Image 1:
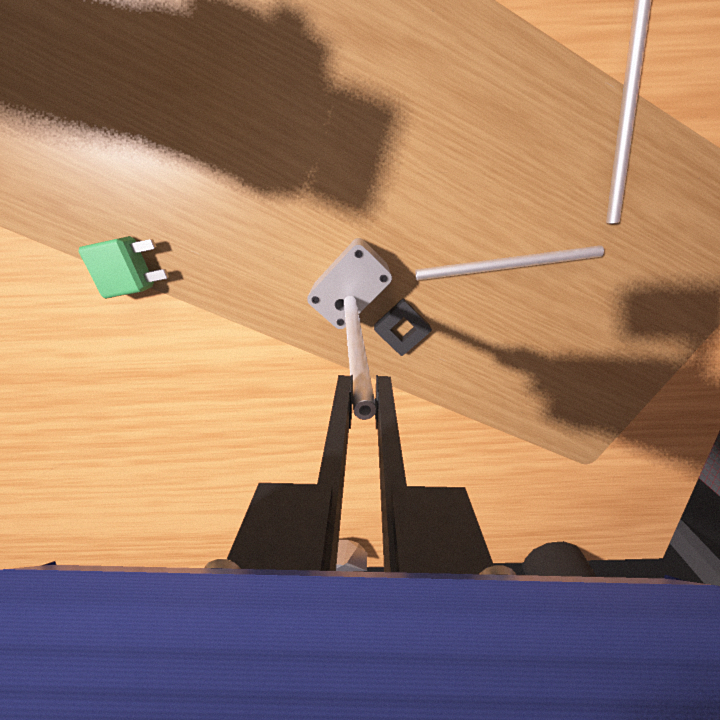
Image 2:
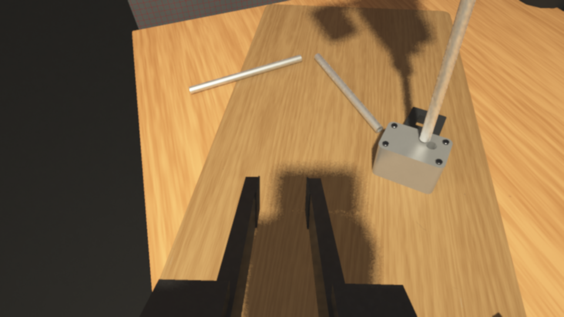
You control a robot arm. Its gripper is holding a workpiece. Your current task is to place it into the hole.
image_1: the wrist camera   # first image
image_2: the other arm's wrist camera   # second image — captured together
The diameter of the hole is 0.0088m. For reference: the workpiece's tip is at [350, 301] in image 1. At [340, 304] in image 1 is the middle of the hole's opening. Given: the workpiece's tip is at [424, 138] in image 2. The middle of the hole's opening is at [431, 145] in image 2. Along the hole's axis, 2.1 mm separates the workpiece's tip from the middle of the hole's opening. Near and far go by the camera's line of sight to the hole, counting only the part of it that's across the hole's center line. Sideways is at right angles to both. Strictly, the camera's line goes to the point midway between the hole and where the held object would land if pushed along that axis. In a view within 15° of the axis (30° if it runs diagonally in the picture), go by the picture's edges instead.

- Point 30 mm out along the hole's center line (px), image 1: [338, 318]
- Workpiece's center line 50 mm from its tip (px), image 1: [353, 326]
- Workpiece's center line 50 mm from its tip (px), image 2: [440, 89]
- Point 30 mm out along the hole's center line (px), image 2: [442, 119]
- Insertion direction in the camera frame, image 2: [0.04, 0.64, 0.77]
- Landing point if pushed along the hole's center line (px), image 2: [424, 140]
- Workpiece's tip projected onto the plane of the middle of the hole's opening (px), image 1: [350, 300]
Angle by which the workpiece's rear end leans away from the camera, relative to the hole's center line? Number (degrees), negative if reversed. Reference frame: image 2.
2.7
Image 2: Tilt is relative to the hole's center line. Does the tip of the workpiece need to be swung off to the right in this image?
No.
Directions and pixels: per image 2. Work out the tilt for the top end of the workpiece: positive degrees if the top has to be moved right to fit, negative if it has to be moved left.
+2.8°
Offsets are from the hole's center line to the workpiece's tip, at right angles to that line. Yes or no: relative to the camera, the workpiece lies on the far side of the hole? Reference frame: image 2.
Yes
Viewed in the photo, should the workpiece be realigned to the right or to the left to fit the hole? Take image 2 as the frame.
Right
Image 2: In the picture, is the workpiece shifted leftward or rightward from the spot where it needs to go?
It's shifted leftward.
